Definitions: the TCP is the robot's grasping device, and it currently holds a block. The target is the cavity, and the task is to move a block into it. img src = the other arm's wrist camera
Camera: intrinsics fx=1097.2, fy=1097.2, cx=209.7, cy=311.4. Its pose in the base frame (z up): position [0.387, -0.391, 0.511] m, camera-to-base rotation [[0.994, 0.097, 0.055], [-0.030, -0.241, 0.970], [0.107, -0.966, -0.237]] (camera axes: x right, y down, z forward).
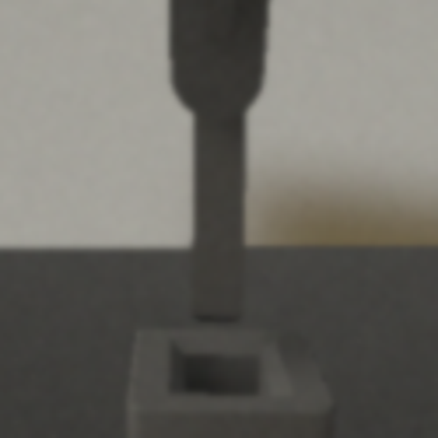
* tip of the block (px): (218, 307)
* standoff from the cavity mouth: 6 mm
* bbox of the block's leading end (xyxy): [199, 293, 236, 322]
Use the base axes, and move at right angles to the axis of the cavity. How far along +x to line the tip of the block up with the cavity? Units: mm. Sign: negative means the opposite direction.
1
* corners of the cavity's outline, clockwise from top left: (184, 340), (261, 341), (275, 390), (185, 389)
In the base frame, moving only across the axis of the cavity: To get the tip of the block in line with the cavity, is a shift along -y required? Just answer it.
yes
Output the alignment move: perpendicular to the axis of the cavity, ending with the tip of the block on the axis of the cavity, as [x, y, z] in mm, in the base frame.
[0.8, -5.1, 0.1]
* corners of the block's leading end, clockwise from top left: (204, 293), (236, 294), (234, 322), (199, 321)
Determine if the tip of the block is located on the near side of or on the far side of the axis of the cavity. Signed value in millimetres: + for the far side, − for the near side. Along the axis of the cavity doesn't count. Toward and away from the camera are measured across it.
5
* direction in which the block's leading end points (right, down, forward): [-0.01, 0.97, 0.24]
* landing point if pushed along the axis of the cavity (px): (217, 352)
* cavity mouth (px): (226, 363)
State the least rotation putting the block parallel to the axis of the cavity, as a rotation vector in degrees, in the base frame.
[0, 0, 0]
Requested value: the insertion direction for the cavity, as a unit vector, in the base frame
[0.09, 0.00, -1.00]
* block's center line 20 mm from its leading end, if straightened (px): (222, 147)
